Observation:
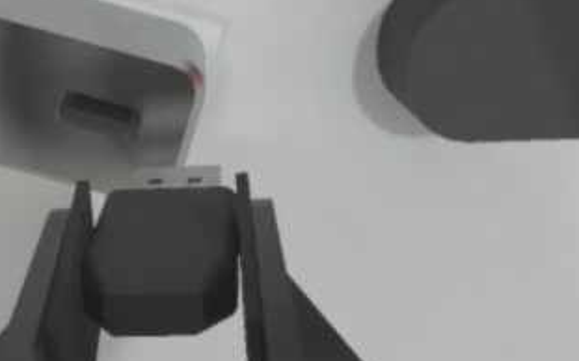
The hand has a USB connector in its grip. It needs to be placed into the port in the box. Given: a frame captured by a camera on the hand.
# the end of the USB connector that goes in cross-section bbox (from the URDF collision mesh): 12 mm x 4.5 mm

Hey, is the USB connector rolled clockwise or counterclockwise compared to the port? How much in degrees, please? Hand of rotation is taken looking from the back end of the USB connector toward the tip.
20° counterclockwise

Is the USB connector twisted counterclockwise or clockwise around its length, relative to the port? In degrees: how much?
20° counterclockwise

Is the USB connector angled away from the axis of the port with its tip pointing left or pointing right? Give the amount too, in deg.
3° right

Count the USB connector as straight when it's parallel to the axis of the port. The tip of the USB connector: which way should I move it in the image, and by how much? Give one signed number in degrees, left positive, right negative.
3°

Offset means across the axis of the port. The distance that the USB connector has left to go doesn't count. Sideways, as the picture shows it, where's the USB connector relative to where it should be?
Too far right

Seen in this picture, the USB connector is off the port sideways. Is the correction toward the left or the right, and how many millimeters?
Toward the left, 13 mm

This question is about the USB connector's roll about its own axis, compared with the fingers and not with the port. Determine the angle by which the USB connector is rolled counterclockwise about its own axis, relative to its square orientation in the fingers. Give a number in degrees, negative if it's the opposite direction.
0

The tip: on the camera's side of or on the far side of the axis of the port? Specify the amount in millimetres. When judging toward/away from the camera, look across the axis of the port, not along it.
5 mm to the far side

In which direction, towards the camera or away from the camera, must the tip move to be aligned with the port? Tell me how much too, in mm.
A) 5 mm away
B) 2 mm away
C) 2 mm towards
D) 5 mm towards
D
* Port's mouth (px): (100, 116)
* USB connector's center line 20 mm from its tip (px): (167, 242)
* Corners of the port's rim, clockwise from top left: (63, 89), (145, 111), (136, 143), (54, 120)
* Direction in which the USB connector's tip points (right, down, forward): [0.08, -0.20, 0.98]
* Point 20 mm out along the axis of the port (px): (85, 167)
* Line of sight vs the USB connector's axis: 22°
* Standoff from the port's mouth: 8 mm
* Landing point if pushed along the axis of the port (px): (180, 159)
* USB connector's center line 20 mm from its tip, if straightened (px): (176, 245)
